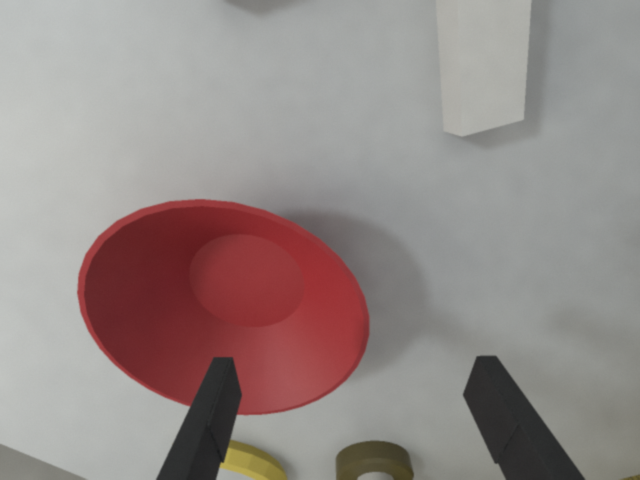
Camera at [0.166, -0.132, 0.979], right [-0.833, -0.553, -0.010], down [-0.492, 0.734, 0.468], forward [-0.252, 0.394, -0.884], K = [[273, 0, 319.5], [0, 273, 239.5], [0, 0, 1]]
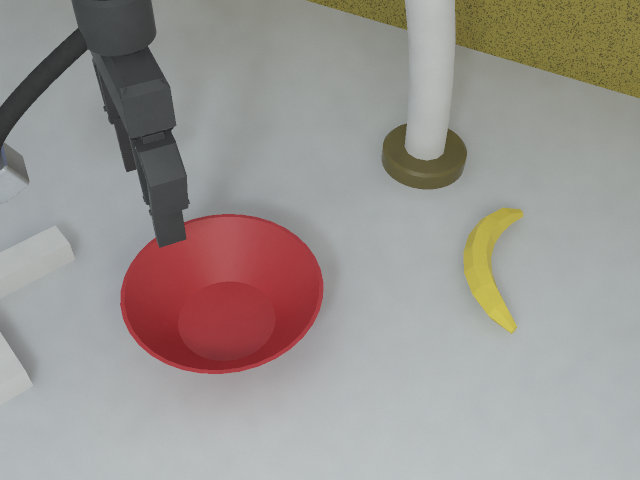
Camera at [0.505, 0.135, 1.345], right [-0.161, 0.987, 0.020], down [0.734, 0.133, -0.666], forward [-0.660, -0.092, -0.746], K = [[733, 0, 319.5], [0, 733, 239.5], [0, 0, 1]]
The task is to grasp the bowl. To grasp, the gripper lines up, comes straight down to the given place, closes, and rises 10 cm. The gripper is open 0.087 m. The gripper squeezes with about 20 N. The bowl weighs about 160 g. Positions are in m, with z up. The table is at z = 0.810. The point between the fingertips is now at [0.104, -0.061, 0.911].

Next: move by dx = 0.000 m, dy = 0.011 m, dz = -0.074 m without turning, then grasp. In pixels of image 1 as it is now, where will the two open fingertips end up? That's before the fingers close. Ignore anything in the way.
[262, 280] and [400, 279]

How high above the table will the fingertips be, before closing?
0.027 m

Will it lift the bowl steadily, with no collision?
No.

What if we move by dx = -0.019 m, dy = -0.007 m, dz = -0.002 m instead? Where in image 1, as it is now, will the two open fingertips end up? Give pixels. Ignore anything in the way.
[290, 378] and [513, 377]

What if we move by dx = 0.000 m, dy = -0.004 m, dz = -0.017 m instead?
[252, 336] and [457, 335]

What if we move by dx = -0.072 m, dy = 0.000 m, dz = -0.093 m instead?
[360, 298] and [477, 297]

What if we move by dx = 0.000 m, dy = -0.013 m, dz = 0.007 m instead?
[249, 373] and [508, 372]

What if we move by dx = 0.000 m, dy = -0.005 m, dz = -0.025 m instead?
[257, 320] and [450, 319]

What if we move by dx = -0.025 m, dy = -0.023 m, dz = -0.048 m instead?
[325, 286] and [492, 284]

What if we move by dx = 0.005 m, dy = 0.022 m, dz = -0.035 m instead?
[228, 334] and [396, 333]

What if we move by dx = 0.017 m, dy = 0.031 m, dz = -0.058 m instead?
[215, 305] and [362, 304]
